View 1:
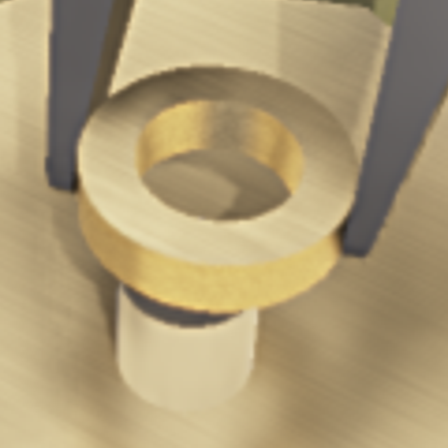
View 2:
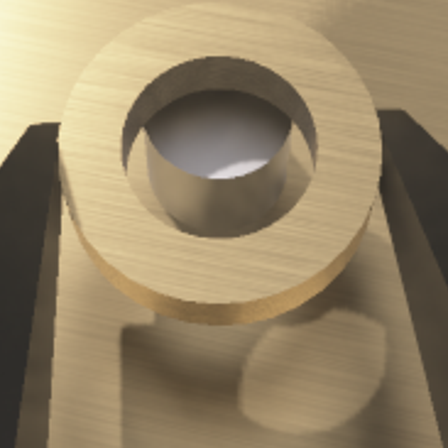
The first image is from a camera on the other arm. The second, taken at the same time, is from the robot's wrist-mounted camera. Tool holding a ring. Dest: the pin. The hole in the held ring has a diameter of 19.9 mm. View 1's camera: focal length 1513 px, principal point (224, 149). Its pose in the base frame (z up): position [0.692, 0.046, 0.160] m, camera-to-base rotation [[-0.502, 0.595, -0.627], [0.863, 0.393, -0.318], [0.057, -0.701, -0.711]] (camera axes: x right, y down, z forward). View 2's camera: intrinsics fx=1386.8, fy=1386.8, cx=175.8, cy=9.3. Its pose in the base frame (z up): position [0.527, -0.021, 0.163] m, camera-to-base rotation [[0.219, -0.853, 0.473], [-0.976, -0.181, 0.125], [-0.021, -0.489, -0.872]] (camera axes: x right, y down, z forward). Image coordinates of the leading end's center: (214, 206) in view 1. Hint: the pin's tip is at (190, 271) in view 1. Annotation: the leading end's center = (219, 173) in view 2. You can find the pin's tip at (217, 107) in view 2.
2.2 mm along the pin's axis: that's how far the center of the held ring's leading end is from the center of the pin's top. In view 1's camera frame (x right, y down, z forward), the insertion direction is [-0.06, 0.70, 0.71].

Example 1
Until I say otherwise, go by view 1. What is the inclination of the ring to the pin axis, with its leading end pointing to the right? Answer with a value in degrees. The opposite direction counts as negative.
-1

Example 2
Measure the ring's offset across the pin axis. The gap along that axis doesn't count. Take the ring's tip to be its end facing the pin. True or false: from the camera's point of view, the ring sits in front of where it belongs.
False
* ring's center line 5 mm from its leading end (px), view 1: (217, 177)
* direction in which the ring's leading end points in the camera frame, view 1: [-0.08, 0.71, 0.70]
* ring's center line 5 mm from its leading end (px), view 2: (219, 156)
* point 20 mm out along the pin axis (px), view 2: (218, 20)
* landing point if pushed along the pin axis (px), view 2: (219, 181)
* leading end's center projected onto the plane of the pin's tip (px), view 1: (213, 219)

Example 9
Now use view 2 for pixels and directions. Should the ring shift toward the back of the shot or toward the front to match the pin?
Toward the back

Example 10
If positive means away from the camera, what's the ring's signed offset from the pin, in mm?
-8.8 mm
